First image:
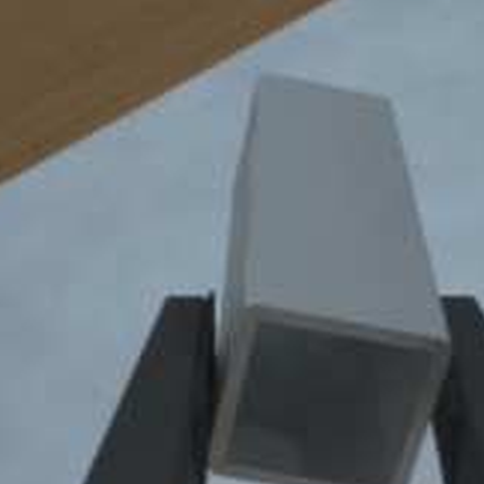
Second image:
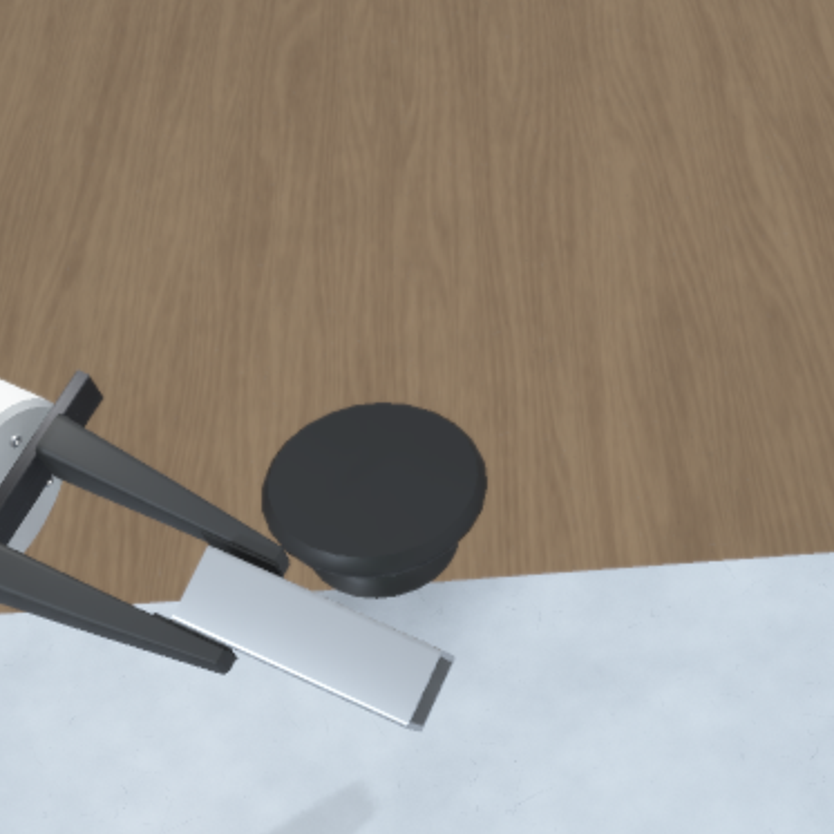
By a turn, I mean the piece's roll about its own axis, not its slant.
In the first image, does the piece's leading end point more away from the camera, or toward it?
away
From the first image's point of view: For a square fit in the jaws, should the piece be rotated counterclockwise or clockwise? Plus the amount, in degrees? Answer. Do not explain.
counterclockwise, 12°
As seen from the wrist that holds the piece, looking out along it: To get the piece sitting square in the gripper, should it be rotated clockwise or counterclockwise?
counterclockwise
